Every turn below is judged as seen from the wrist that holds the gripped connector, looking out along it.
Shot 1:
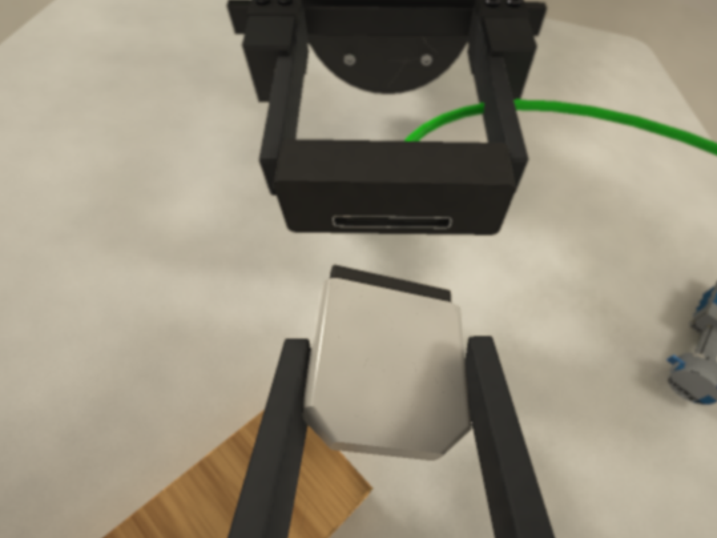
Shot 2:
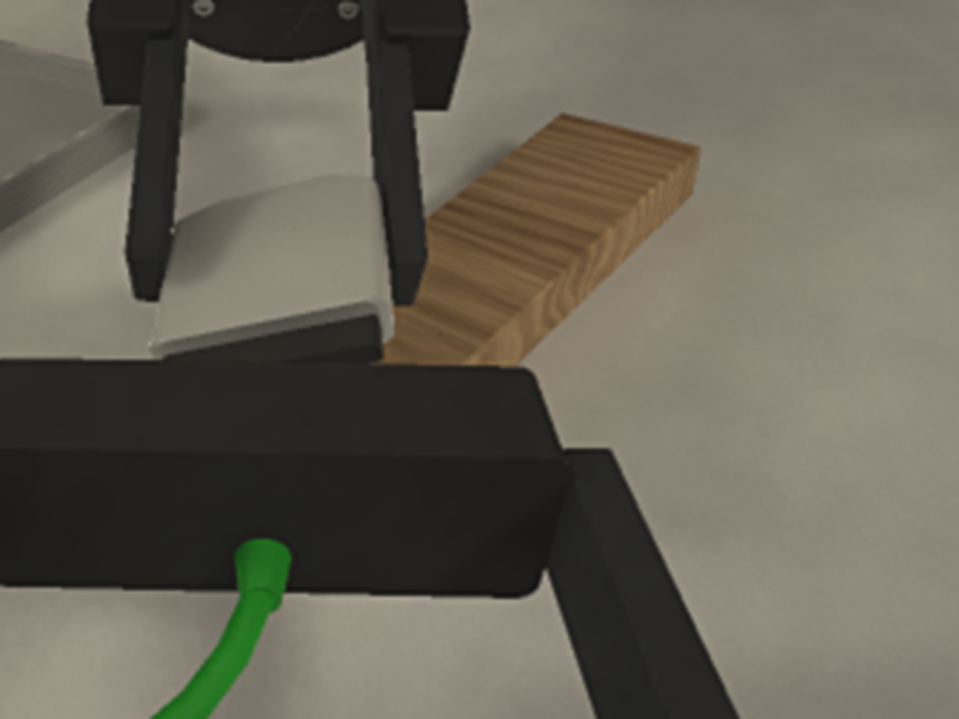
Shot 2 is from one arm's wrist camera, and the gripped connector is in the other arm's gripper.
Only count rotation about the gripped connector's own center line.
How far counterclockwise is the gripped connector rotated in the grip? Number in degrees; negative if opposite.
-18
